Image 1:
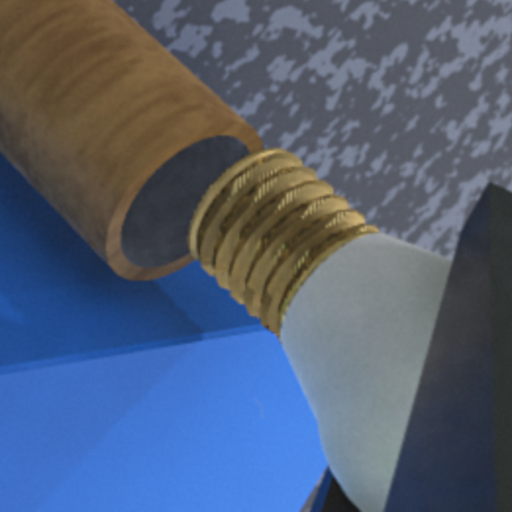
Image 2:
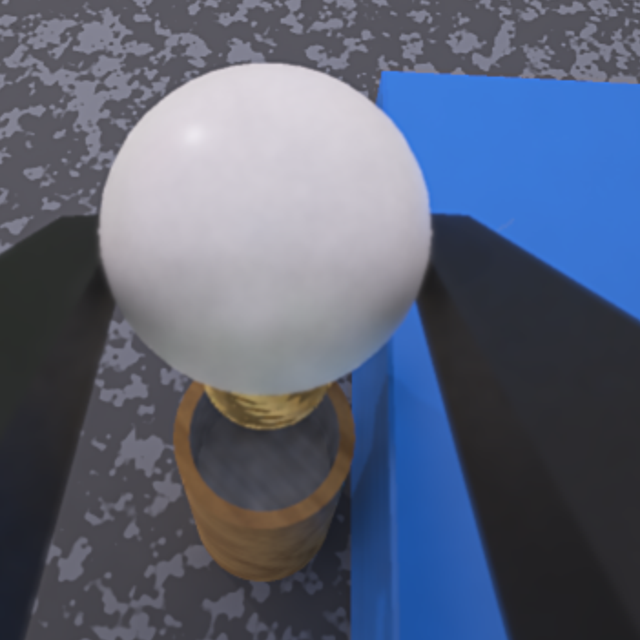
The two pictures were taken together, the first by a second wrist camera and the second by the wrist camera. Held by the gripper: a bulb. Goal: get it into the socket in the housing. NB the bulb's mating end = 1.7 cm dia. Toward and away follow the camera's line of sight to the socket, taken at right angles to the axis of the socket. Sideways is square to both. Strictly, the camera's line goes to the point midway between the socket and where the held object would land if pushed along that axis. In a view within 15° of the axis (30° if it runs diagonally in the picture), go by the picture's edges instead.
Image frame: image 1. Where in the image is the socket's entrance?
(187, 202)
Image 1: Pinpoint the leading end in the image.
(240, 203)
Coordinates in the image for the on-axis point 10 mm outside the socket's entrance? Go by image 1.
(243, 257)
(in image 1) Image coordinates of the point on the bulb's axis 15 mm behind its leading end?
(326, 283)
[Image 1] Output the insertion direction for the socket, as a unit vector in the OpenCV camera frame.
[-0.64, -0.59, 0.49]
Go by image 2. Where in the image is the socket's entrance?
(264, 432)
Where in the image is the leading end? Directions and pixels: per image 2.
(266, 366)
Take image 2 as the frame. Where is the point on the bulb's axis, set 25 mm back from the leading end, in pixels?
(266, 279)
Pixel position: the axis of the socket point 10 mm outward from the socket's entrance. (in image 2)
(265, 407)
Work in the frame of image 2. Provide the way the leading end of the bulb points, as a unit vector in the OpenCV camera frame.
[-0.03, 0.54, 0.84]
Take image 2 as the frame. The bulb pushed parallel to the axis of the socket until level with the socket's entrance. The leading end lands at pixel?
(266, 369)
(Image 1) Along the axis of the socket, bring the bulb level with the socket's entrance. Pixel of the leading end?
(234, 198)
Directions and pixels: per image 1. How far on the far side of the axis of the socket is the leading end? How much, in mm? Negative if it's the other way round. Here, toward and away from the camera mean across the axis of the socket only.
+6.9
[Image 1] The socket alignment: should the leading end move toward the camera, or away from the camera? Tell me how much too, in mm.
6.9 mm toward
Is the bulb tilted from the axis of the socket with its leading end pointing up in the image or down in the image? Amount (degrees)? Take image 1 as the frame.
1° down
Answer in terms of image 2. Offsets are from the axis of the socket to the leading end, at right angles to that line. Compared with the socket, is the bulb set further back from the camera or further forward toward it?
Further back
